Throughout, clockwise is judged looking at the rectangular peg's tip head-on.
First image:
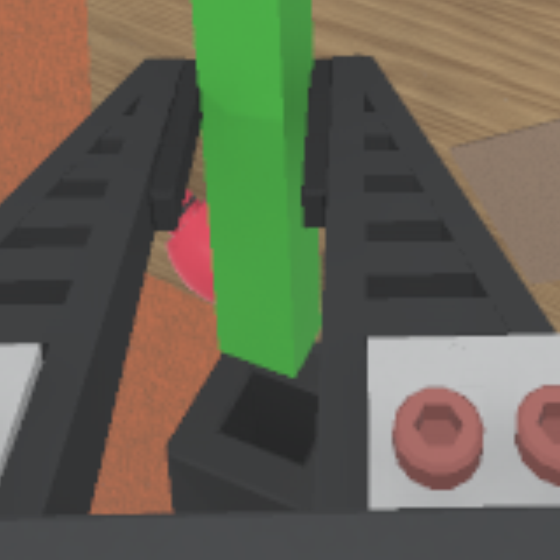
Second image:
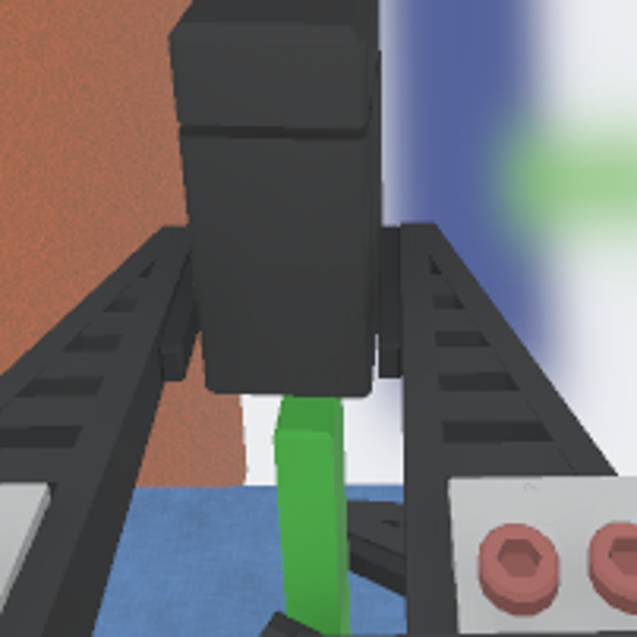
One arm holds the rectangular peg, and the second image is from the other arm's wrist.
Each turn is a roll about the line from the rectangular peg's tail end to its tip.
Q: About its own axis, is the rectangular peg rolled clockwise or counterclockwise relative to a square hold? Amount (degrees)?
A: Counterclockwise, 23°
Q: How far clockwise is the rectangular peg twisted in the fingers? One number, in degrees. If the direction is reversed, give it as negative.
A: -23
